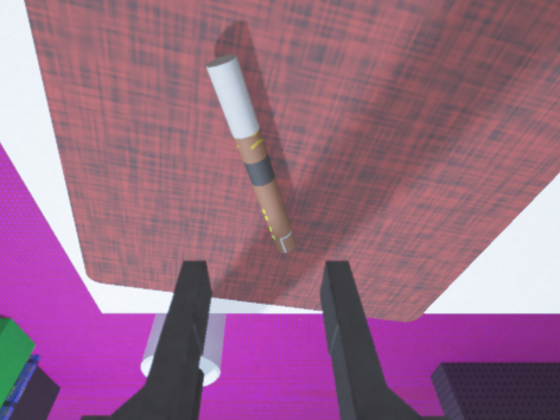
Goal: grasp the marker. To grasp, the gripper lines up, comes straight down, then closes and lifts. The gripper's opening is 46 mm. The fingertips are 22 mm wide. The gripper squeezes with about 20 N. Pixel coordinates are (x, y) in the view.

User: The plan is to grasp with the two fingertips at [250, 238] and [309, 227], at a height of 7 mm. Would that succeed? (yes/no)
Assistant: yes
